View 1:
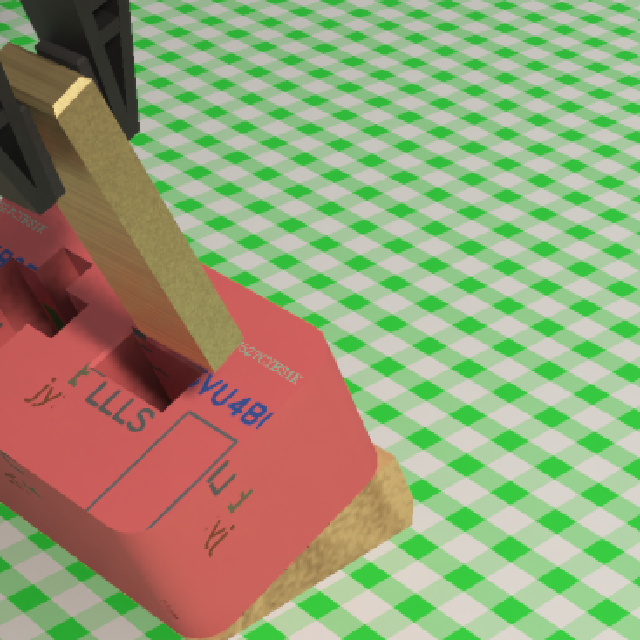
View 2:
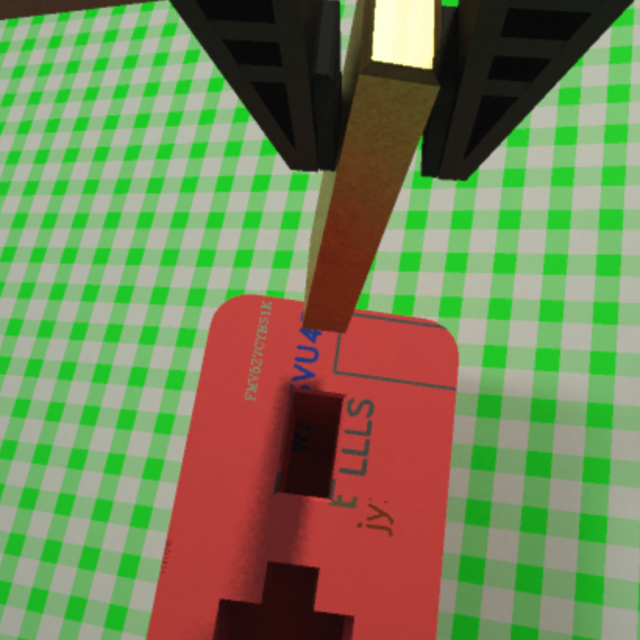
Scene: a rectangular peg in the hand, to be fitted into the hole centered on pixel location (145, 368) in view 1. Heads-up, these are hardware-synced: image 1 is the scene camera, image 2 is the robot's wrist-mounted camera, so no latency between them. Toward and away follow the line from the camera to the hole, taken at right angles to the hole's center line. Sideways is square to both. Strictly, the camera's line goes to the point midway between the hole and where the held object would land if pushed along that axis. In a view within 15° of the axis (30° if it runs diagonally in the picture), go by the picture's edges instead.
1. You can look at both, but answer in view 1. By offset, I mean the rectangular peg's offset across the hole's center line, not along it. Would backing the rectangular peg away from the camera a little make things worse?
No

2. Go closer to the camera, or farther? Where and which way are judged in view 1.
Farther.

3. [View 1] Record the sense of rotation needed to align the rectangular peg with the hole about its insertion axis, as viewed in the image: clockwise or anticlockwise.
clockwise

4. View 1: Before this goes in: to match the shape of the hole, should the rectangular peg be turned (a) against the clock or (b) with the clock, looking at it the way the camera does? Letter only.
b

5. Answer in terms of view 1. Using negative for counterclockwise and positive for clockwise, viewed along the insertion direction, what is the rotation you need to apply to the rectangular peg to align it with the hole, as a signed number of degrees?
+3°

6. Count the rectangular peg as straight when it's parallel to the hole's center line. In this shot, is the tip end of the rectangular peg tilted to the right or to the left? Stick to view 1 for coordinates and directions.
It's tilted to the right.

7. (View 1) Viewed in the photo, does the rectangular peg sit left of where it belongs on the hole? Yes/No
No

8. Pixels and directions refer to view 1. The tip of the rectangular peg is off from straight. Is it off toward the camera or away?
away

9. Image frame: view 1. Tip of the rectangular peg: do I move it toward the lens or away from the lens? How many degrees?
Toward the lens, 5°
